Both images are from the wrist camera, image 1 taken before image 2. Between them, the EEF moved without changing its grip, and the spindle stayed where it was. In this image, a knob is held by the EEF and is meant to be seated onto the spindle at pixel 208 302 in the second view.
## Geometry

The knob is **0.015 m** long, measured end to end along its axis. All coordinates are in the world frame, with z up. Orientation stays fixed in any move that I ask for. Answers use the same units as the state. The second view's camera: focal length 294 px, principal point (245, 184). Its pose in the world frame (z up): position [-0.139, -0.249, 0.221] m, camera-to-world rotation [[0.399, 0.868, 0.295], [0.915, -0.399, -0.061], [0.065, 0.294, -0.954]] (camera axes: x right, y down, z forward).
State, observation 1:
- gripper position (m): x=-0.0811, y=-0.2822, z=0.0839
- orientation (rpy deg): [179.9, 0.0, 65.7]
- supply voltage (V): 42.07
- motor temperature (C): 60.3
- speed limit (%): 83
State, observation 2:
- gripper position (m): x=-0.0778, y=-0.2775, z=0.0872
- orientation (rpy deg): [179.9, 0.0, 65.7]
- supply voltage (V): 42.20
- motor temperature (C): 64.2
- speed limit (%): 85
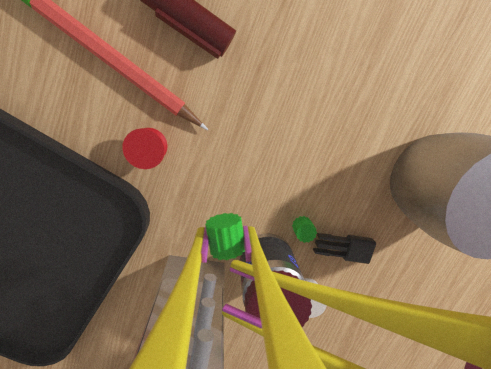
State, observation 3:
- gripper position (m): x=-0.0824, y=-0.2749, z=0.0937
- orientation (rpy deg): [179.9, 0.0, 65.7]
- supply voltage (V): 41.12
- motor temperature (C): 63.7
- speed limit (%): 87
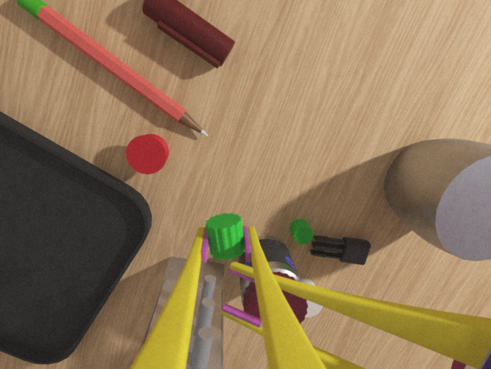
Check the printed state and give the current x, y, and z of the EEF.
x=-0.0824, y=-0.2749, z=0.0937
